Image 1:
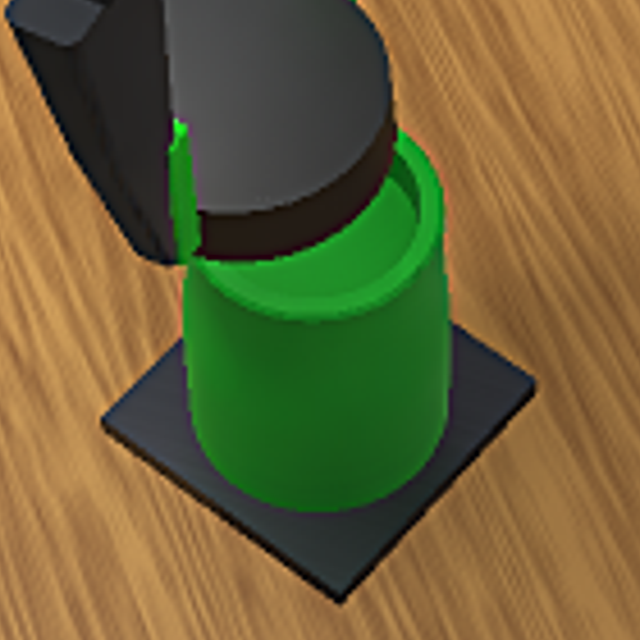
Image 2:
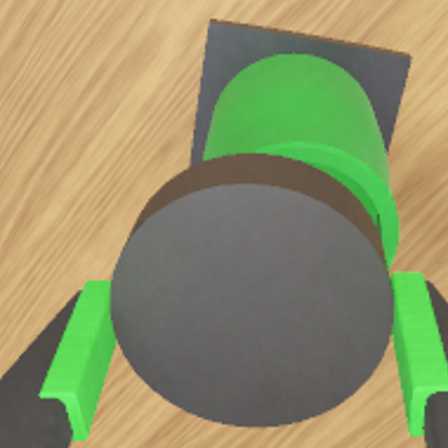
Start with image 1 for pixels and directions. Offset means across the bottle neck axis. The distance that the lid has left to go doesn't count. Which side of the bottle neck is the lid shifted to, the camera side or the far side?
The camera side, 4.1 mm.
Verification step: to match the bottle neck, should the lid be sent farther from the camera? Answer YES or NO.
YES
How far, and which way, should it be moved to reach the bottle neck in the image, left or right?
11.6 mm right
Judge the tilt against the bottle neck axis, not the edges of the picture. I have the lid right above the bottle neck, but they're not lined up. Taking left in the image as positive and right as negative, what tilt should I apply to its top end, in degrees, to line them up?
-3.8°
